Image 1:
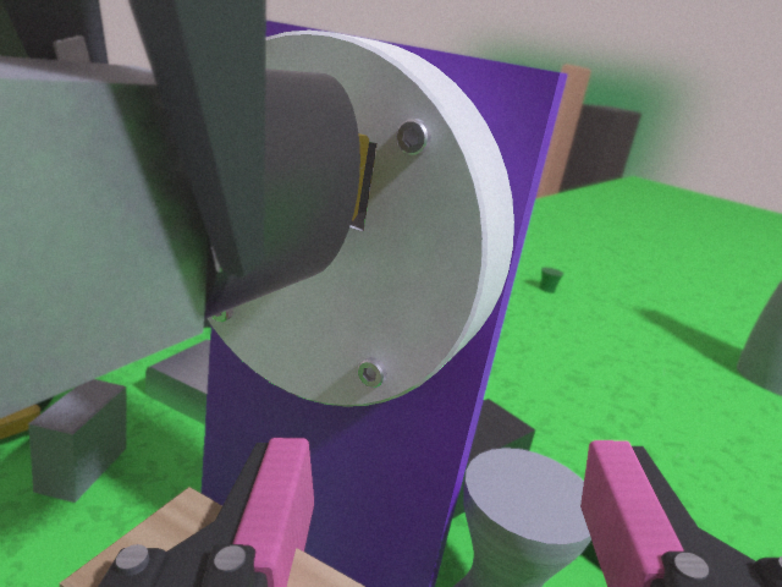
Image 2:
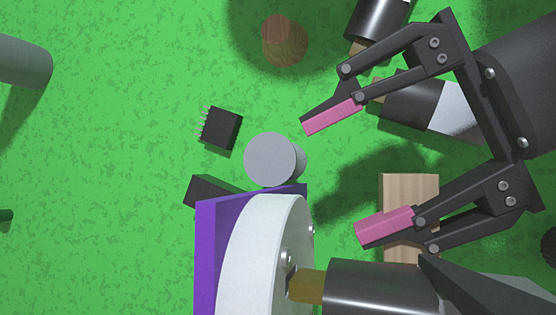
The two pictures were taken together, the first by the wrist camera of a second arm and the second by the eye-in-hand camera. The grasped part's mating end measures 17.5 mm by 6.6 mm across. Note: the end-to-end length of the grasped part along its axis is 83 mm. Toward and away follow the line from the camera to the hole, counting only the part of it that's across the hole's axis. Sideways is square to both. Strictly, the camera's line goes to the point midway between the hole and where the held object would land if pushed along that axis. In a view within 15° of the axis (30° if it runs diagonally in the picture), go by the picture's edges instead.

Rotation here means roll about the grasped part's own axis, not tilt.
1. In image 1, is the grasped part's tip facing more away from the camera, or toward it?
away
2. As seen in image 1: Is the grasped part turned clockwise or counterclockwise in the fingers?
clockwise
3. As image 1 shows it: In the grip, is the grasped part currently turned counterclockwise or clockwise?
clockwise
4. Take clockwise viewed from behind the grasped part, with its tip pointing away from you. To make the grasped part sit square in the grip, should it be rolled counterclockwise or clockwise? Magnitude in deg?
3° counterclockwise
